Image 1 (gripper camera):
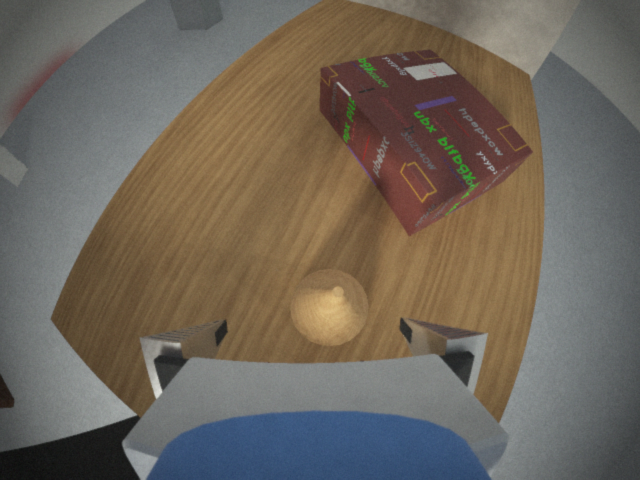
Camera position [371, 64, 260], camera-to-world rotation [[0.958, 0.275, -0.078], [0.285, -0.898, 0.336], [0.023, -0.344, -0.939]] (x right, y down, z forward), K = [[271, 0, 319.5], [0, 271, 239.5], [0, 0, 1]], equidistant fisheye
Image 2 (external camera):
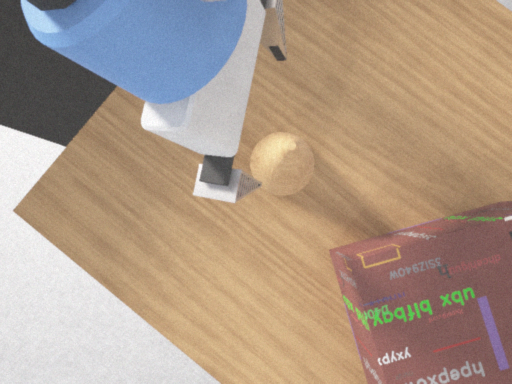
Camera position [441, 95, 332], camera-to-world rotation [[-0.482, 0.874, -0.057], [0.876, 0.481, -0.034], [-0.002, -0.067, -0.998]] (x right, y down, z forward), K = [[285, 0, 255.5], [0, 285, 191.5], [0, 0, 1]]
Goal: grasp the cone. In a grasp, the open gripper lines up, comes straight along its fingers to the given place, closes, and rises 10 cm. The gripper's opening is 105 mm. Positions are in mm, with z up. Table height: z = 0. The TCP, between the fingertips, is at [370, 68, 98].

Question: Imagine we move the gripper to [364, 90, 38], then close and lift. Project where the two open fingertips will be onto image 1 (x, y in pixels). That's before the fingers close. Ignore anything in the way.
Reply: [251, 302] and [377, 300]

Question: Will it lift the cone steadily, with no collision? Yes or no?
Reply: Yes
